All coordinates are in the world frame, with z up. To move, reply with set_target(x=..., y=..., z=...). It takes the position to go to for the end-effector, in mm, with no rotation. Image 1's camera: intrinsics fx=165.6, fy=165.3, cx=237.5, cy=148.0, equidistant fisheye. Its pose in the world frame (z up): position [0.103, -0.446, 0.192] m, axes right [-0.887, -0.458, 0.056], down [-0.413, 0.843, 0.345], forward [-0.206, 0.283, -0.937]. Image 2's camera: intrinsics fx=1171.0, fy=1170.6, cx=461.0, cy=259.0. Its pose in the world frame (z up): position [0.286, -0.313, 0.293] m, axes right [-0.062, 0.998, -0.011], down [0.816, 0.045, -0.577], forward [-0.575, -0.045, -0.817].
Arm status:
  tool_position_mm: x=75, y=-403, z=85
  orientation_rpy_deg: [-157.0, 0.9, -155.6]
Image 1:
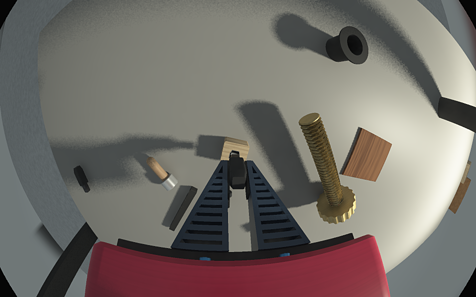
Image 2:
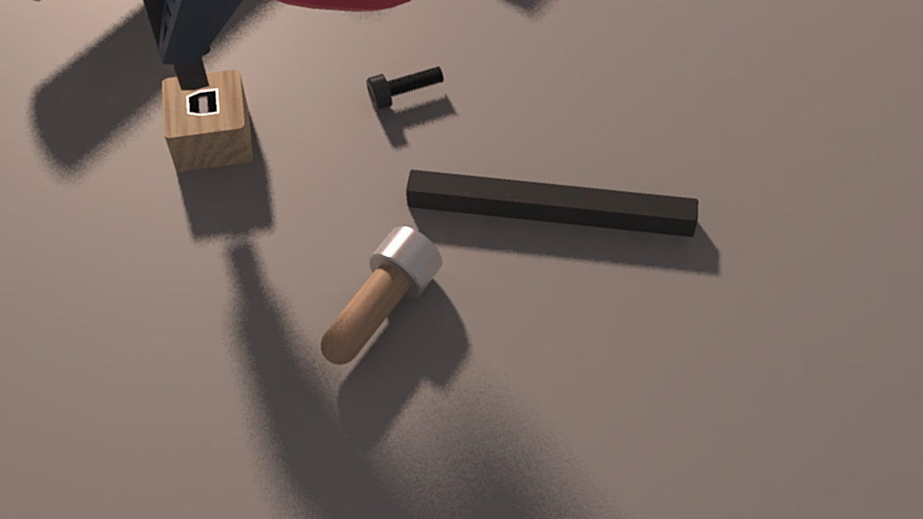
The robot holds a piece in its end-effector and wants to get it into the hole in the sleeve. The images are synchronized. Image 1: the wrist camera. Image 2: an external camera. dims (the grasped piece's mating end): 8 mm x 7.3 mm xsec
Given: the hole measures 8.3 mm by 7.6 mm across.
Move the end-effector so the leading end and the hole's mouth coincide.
set_target(x=75, y=-402, z=76)

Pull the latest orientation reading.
[-157.0, 0.9, -155.6]
